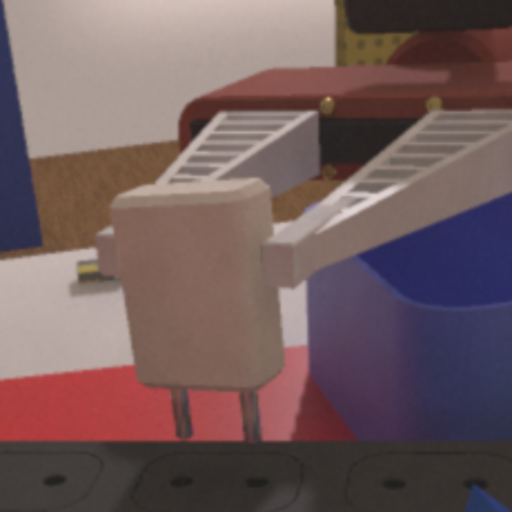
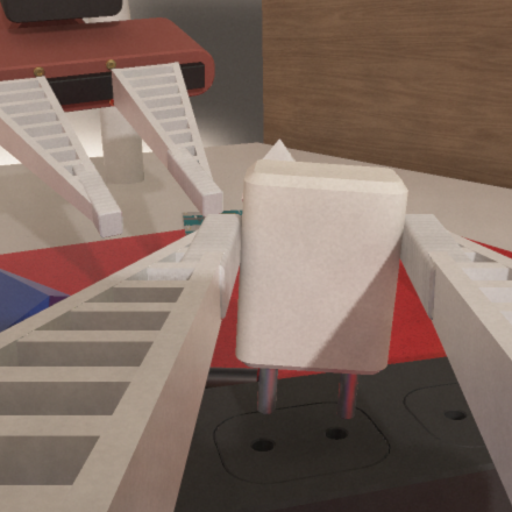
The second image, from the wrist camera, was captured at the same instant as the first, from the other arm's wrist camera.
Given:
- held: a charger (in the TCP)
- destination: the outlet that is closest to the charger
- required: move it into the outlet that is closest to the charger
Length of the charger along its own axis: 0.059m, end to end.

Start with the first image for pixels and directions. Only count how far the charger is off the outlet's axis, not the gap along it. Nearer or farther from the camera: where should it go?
nearer
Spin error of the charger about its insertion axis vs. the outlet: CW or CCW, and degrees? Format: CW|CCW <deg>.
CW 16.7
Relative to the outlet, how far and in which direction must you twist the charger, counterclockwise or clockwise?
Twist it 16.7° counterclockwise.
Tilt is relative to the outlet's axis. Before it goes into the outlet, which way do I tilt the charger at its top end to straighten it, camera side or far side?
Camera side
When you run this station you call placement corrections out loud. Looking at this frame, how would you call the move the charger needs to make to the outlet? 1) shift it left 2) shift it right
1
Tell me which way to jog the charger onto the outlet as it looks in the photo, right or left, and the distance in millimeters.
Left, 0.9 millimeters
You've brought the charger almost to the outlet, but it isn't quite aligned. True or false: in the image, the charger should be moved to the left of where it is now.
True
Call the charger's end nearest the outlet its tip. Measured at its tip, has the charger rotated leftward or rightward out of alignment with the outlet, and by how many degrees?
Rightward, 2.1°
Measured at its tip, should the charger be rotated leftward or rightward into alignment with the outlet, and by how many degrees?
Leftward, 2.1°
